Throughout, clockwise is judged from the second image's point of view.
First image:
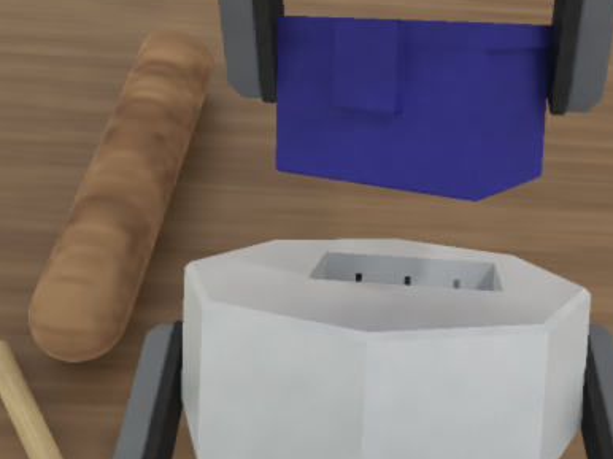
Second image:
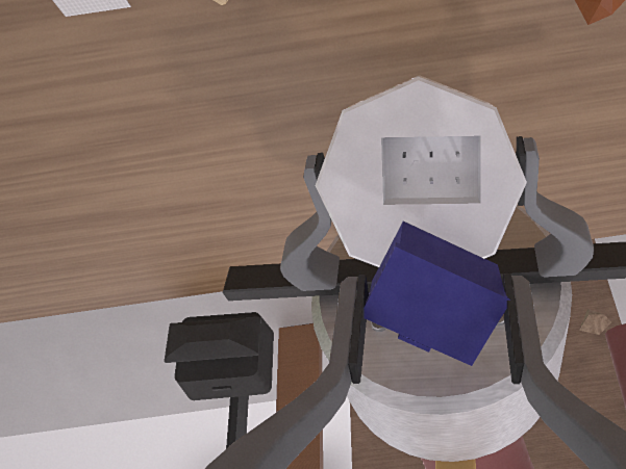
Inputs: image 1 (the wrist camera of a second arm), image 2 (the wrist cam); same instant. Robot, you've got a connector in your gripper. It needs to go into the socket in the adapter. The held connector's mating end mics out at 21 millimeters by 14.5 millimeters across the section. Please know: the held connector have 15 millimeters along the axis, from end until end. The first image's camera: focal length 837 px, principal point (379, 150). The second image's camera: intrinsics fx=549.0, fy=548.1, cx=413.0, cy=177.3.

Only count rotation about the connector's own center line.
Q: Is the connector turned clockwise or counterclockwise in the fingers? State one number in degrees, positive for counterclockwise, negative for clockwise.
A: -27
